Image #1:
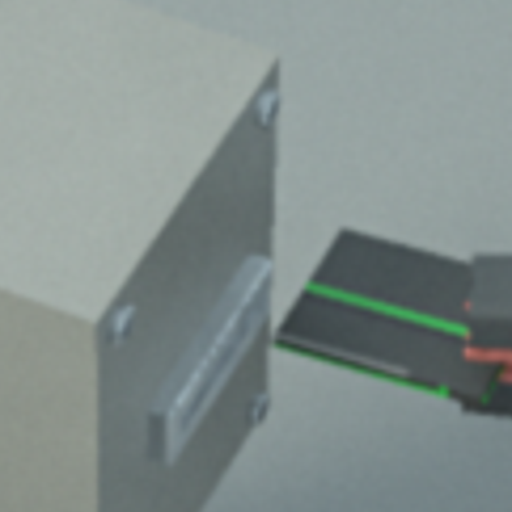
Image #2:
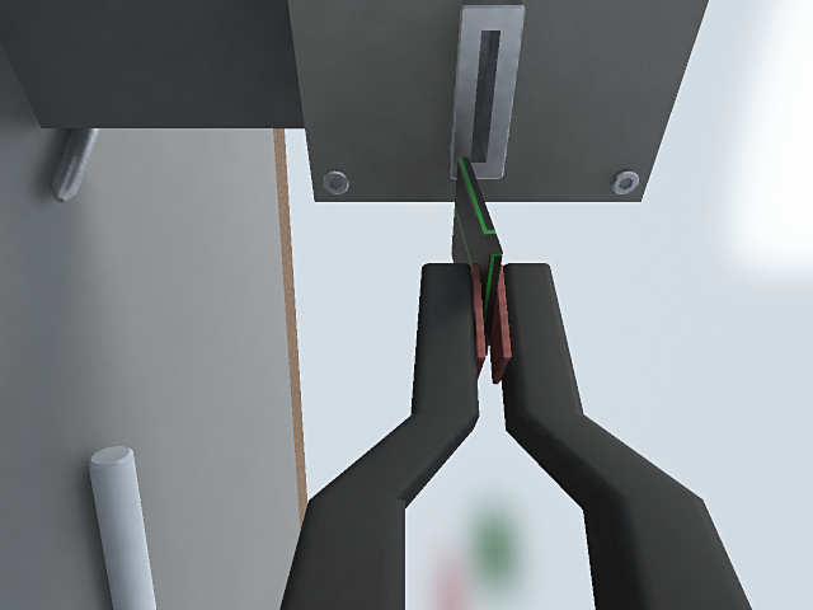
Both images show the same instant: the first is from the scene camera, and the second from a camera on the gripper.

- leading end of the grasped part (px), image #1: [307, 286]
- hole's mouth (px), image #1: [222, 363]
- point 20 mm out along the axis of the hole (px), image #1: [352, 411]
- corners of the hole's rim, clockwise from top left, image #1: [261, 296], [260, 312], [182, 432], [182, 416]
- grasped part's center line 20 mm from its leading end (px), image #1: [435, 323]
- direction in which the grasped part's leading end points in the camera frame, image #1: [-0.91, -0.26, 0.33]
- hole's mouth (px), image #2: [484, 102]
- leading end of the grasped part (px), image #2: [459, 208]
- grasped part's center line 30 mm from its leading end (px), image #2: [486, 301]
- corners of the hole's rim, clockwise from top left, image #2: [481, 30], [500, 30], [486, 162], [470, 162]
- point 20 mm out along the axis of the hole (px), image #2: [497, 149]
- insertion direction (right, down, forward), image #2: [0.00, -0.67, 0.74]
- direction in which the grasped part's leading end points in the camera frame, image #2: [-0.09, -0.67, 0.74]
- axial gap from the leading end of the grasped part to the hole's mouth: 3.0 mm
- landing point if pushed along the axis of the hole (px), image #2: [458, 200]
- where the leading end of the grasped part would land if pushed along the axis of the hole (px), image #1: [287, 279]

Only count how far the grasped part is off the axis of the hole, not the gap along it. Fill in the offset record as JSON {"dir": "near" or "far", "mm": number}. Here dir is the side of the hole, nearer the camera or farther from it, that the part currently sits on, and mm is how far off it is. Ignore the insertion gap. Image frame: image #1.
{"dir": "far", "mm": 16.6}

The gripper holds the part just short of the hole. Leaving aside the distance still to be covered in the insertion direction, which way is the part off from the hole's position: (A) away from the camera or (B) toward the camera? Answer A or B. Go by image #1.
A

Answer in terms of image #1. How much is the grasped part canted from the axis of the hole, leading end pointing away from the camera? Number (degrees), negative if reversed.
+3.5
